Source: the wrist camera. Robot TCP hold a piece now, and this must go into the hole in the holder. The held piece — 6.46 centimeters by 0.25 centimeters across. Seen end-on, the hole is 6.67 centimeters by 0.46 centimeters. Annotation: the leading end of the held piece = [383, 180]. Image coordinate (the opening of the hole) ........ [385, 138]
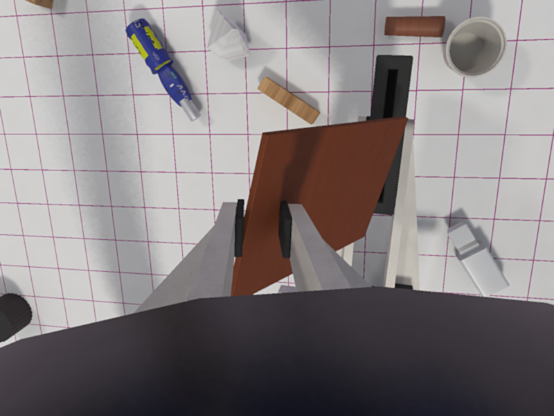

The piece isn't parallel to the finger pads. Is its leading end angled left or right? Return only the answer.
right
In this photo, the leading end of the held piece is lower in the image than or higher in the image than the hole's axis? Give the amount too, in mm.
lower, 19.4 mm
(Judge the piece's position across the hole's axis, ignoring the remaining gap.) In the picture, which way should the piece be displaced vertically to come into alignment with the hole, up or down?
Up
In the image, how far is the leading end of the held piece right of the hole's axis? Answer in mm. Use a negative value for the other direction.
-0.1
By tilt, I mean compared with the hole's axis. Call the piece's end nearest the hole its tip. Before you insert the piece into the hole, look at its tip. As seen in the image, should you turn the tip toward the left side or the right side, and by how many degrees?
The left side, 28.0 degrees
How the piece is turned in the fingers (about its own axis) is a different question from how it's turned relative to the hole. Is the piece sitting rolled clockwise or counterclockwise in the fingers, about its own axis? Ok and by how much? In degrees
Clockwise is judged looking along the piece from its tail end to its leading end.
clockwise, 13.3°
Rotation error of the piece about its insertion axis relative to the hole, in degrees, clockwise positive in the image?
+14.6
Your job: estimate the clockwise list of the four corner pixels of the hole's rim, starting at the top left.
[388, 68], [398, 69], [382, 202], [373, 201]
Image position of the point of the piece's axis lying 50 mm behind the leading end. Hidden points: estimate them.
[325, 200]
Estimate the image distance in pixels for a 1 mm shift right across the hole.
2.0
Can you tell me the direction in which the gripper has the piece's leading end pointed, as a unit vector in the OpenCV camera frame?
[0.65, -0.21, 0.73]
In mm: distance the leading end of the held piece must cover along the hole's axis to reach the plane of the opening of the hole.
Unclear when looking along the axis: about 3 to 26 mm. A side view would help.
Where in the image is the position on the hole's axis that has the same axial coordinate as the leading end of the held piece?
[386, 140]
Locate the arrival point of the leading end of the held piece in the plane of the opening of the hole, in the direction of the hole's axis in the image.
[382, 176]
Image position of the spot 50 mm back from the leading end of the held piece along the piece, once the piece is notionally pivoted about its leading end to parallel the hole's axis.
[385, 206]
